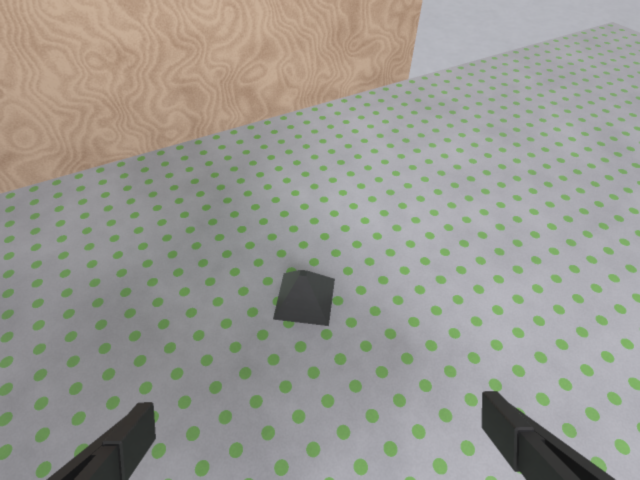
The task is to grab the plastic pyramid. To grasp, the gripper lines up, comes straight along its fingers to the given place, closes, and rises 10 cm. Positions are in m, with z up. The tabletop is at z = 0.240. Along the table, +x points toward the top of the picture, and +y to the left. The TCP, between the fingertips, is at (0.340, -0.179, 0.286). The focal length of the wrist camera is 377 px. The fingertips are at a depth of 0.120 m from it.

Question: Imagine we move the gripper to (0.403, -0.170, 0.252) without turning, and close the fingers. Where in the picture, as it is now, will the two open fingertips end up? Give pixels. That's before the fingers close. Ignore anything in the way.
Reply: (194, 301) and (405, 295)

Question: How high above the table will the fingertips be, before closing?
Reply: 0.012 m

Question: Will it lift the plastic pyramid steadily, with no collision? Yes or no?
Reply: No
